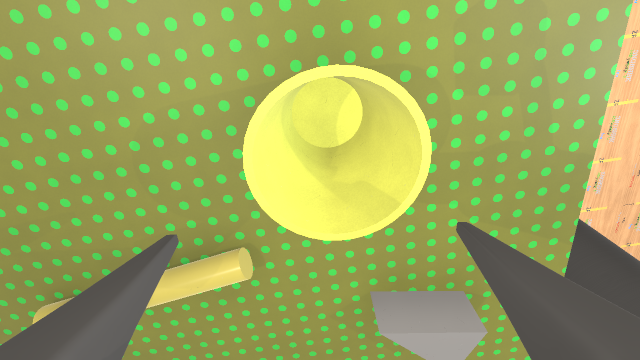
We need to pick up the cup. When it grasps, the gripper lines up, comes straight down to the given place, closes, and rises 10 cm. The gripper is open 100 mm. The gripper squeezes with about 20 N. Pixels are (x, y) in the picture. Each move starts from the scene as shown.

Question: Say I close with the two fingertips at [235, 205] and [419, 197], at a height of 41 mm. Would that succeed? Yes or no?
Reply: No

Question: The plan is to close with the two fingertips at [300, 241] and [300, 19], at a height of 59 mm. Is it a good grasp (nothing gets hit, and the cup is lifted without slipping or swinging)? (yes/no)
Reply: yes

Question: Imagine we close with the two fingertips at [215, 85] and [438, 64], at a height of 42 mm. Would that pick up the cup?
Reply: No.

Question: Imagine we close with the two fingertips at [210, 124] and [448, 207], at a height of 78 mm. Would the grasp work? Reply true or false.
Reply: true

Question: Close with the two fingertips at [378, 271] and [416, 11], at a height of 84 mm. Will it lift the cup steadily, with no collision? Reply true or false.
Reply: false

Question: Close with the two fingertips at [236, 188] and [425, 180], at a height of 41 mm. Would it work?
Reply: No

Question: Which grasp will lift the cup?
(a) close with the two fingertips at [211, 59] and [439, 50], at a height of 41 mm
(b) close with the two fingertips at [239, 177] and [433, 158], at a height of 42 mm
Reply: (b)

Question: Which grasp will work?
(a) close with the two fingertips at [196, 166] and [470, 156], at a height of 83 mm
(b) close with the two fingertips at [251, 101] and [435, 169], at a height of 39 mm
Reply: (b)
